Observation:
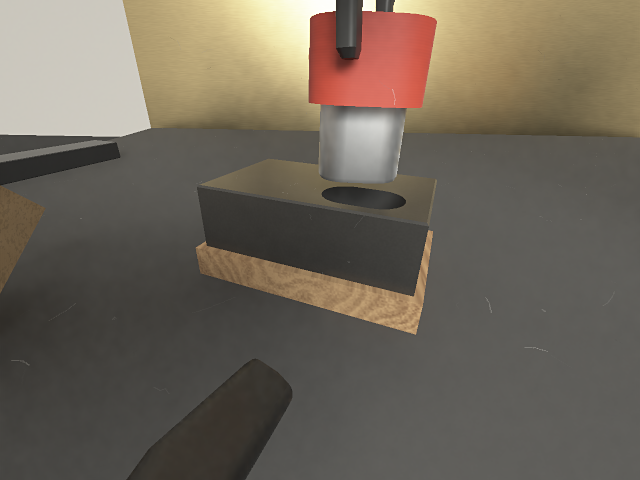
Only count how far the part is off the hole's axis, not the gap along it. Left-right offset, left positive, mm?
2.8 mm
